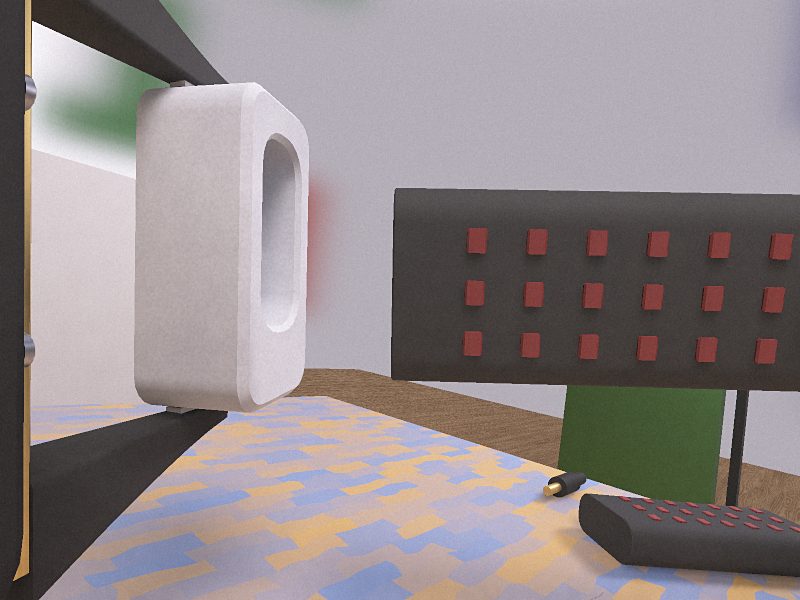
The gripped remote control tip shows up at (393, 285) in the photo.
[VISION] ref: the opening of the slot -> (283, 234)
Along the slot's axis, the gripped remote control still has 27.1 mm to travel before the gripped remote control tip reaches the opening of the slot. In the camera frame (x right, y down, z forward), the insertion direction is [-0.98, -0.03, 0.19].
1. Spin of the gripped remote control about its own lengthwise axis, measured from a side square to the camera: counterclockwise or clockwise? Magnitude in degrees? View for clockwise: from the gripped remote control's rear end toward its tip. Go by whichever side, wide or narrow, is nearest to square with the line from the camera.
counterclockwise, 7°
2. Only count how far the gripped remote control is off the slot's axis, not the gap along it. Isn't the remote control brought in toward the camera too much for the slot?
Yes
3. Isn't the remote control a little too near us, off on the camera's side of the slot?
Yes
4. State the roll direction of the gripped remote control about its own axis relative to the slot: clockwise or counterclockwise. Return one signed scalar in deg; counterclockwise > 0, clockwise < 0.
8
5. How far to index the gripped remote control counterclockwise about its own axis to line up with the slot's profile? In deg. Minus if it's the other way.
-8
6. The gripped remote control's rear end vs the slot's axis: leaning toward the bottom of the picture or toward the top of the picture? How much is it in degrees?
0°
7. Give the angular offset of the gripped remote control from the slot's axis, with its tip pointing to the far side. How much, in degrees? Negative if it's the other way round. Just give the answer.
-9
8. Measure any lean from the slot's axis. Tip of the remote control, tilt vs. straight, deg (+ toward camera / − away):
9°
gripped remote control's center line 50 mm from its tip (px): (617, 290)
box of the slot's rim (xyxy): [263, 138, 300, 326]
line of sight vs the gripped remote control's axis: 88°
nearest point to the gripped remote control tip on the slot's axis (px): (395, 235)
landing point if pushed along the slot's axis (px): (281, 282)
